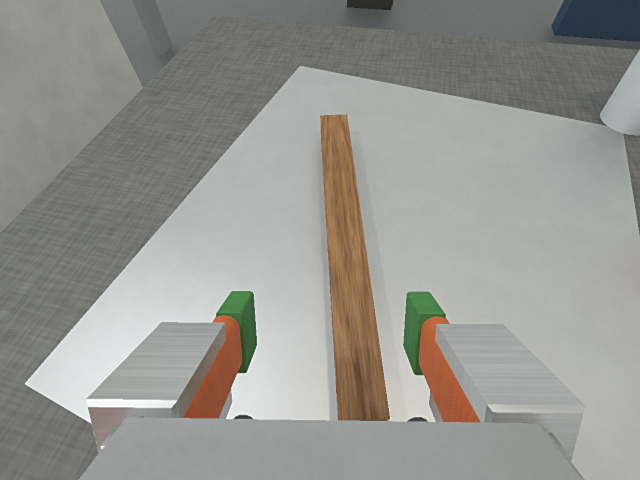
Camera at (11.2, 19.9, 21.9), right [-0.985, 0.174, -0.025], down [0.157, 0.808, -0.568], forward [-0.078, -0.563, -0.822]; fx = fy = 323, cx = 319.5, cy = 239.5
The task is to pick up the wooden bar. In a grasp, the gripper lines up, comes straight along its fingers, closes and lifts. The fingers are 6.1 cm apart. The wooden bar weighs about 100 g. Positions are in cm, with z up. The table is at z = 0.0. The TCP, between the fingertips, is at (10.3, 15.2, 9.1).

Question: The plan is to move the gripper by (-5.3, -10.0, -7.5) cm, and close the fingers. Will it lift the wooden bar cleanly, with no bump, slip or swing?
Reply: No.
